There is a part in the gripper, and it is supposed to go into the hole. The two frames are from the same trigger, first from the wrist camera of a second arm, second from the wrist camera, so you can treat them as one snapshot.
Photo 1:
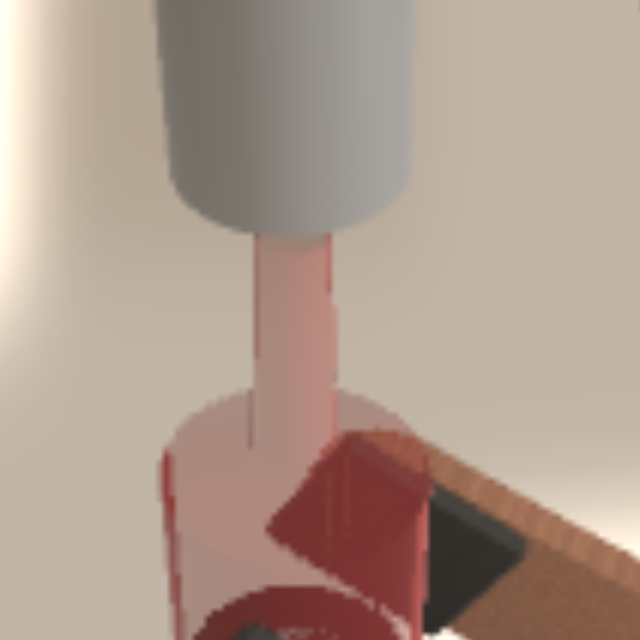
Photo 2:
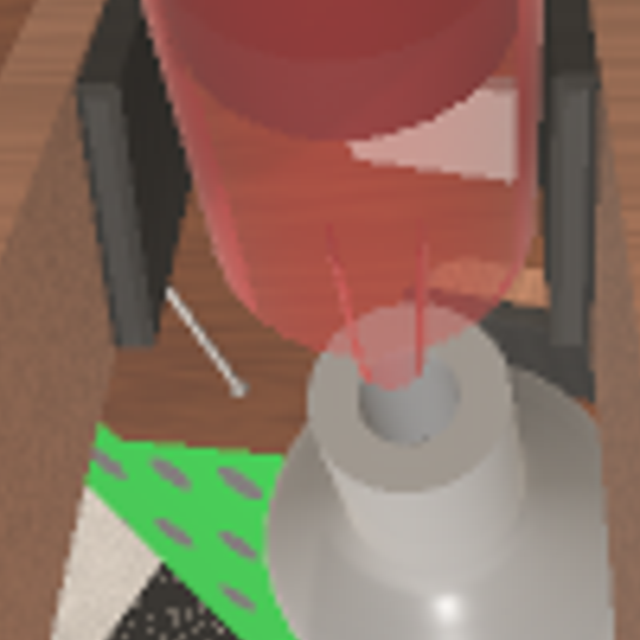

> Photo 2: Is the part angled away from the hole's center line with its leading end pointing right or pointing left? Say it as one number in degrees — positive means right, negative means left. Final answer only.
-4
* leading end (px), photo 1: (292, 232)
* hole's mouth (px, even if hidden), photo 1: (291, 159)
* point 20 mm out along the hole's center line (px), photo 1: (302, 406)
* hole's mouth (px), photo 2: (408, 396)
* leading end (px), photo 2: (390, 357)
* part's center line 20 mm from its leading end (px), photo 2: (372, 205)
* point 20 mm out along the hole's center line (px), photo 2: (368, 260)
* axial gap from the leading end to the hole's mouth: 6 mm
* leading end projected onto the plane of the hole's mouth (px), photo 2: (401, 392)
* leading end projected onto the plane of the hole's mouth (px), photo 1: (289, 153)
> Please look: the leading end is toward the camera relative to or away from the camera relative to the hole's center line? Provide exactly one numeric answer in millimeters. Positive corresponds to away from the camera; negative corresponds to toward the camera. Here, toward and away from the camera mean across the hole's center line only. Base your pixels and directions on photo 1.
1
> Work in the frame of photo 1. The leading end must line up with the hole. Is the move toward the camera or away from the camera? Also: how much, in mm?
1 mm toward
